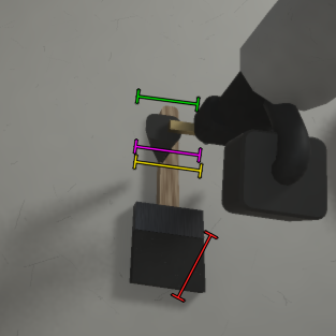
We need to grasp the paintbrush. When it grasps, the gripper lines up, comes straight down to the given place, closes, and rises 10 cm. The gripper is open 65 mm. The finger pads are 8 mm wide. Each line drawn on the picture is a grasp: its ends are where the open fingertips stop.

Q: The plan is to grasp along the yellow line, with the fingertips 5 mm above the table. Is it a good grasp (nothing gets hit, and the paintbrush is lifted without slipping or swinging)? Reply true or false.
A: true
